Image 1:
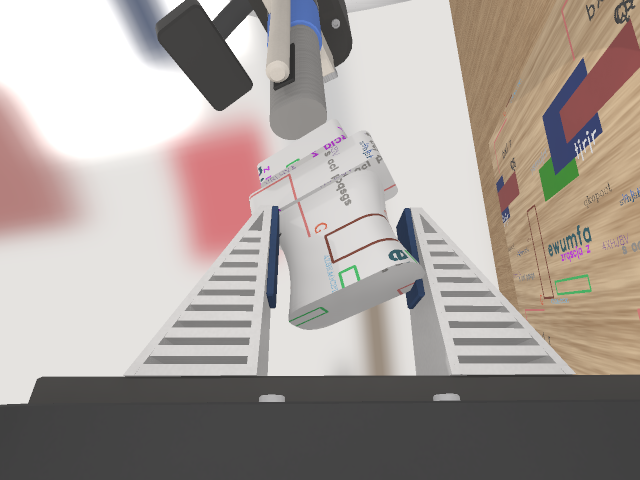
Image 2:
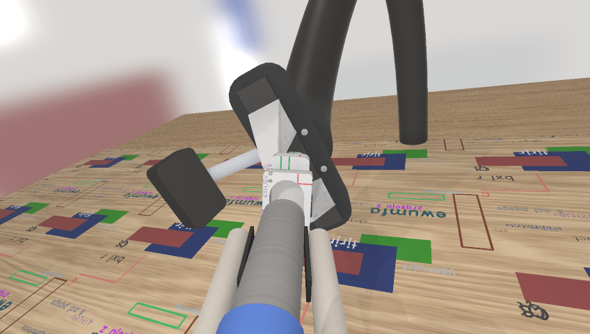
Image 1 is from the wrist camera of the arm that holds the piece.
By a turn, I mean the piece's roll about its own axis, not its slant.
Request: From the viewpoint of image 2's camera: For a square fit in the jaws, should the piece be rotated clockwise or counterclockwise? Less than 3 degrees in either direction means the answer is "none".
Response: counterclockwise
